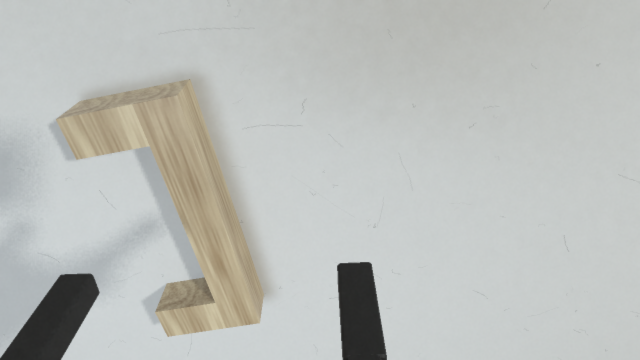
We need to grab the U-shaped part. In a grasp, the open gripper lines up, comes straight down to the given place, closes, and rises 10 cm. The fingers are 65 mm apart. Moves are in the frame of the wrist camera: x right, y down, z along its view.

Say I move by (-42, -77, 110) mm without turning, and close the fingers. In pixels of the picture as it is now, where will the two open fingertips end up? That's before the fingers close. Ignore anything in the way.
(120, 84) and (247, 78)

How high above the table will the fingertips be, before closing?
8 mm

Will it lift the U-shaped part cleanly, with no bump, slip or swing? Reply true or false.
false

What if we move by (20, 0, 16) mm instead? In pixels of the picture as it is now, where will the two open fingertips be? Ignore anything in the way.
(186, 270) and (400, 262)

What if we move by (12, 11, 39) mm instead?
(184, 288) and (366, 280)
